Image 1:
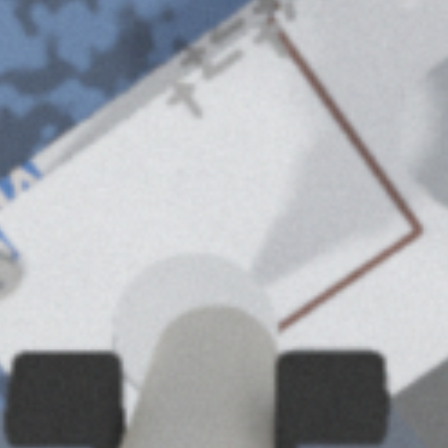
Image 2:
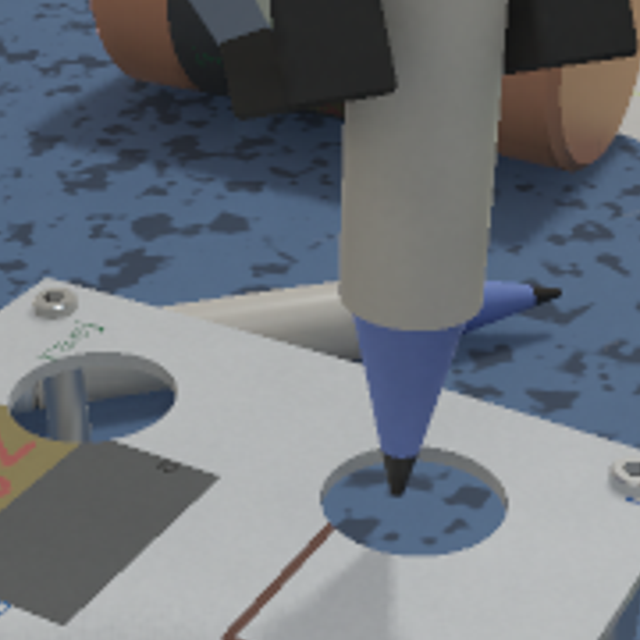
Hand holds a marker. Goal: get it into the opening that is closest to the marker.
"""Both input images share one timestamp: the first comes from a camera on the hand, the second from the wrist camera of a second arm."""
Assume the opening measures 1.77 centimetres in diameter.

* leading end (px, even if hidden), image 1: (226, 316)
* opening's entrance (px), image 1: (194, 334)
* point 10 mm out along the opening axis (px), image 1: (191, 359)
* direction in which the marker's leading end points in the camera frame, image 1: [0.03, -0.17, 0.99]
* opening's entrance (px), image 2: (414, 498)
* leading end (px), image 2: (396, 493)
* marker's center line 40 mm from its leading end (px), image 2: (423, 75)
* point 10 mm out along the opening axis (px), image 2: (417, 408)
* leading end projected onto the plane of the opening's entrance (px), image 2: (395, 524)
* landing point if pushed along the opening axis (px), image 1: (226, 308)
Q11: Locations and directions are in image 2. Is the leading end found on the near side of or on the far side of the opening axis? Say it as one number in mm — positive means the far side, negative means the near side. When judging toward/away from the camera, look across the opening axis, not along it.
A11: -4
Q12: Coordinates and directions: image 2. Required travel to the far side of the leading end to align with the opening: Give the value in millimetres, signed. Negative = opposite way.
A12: 4
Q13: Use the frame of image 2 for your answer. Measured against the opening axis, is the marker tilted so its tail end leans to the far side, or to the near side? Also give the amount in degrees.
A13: far side, 0.5°
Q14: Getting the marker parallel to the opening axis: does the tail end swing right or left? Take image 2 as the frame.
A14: left
